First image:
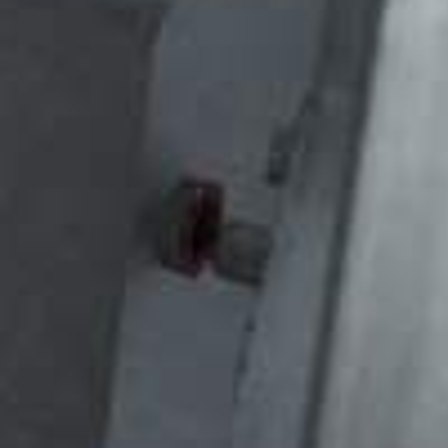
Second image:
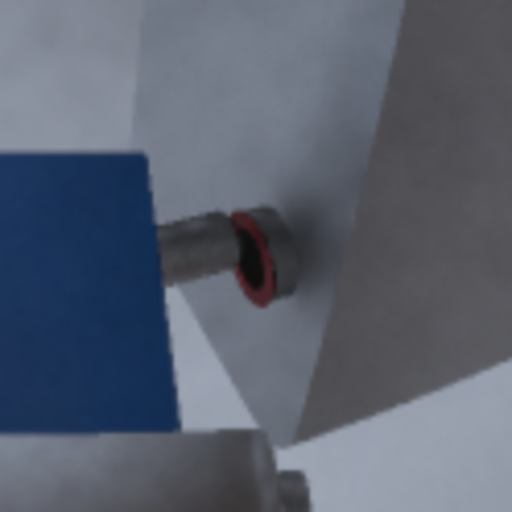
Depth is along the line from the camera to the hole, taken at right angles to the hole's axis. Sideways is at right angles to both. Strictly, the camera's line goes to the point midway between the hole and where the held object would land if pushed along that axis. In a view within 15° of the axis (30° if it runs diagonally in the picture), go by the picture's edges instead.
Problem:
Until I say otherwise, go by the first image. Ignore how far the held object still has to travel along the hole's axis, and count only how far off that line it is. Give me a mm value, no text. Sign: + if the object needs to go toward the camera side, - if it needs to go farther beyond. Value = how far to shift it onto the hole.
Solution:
2.1

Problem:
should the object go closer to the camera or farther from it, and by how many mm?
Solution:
closer to the camera, 2.1 mm

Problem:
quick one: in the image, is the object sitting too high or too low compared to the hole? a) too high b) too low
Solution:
b

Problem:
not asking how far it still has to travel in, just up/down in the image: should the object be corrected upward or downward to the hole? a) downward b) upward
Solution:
b
